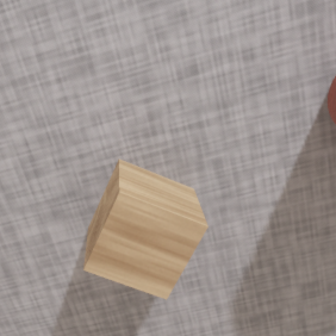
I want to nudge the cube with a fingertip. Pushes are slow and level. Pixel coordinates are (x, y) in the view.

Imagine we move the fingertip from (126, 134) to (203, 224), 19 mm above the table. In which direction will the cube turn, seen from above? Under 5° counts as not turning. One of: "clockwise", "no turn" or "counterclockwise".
clockwise
